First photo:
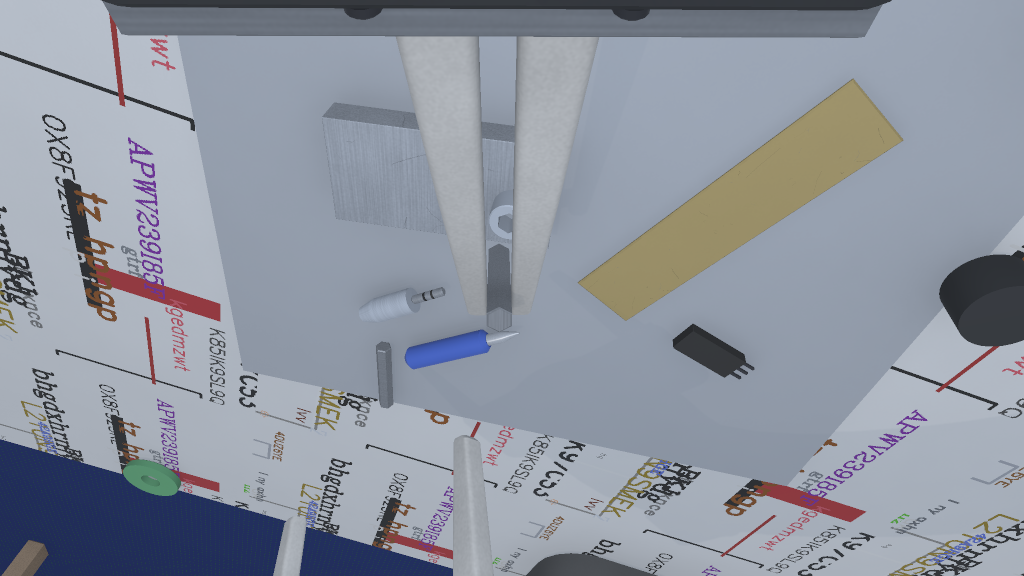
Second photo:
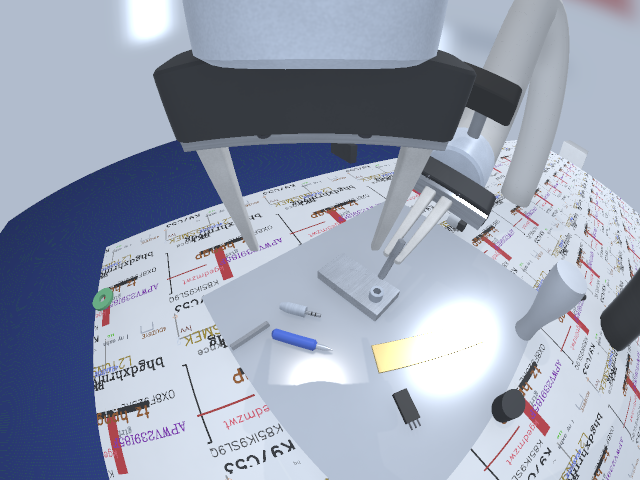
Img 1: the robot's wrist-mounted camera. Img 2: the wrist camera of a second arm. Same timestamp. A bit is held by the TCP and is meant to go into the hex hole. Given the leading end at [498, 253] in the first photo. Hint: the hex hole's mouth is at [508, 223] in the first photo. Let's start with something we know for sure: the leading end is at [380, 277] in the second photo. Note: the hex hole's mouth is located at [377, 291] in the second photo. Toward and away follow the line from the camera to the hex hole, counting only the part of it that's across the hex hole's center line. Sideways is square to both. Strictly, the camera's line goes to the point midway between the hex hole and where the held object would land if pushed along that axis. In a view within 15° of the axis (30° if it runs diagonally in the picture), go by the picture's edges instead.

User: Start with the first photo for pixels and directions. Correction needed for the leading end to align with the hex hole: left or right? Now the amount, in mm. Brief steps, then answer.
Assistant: Leading end at [498, 253], hex hole at [508, 223]
Gap along the axis ≈ 17.3 mm
Pushed straight in, it lands at [507, 220]
Its miss has a component of 2.2 px left
Scale that way ≈ 3.23 px/mm
Offset = 2.2 / 3.23 = 0.7 mm
Answer: right, 0.7 mm
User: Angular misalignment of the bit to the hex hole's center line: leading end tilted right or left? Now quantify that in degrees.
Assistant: left, 6 deg
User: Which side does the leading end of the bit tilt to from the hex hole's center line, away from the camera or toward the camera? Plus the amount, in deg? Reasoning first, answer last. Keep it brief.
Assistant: Leading end at [498, 253]
30 mm back along its center line: [499, 301]
If it were straight, that would be at [481, 325]
The difference has a component of 23.8 px toward the camera
At about 2.91 px/mm, that's 23.8 / 2.91 = 8.2 mm
Its tail end leans asin(8.2 / 30) = 16° that way, so its leading end points away from the camera
Answer: away, 16 deg
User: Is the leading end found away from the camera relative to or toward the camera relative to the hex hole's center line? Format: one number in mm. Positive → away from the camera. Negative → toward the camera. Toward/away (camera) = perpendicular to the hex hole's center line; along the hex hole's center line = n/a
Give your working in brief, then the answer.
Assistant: The first photo: leading end at [498, 253], hex hole at [508, 223]
The second photo: leading end at [380, 277], hex hole at [377, 291]
Let g be the gap along the axis, d the offset away from the first photo's camera, and s the offset to the right in the first photo
s ≈ -0.7 mm
In the first photo it looks 9.1 mm out along the axis: 0.58 g + 0.82 d = 9.1
In the second photo it looks 11.8 mm out along the axis: 0.63 g - 0.66 d - 0.41 s = 11.8
Solving: g = 17.2 mm, d = -1.1 mm
Answer: -1.1
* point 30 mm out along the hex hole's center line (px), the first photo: [493, 285]
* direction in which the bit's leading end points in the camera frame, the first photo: [-0.02, -0.44, 0.90]
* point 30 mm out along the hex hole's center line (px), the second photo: [383, 268]
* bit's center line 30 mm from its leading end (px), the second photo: [396, 250]
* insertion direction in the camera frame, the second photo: [0.00, 0.75, 0.66]
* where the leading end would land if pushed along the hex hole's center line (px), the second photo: [377, 289]
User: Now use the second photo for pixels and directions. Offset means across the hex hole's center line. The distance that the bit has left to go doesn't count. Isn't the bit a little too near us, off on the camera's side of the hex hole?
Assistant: No
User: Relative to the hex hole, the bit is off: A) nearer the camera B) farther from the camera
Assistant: B
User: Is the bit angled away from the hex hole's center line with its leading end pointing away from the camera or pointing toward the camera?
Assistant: toward
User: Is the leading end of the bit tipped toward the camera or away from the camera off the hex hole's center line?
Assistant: toward
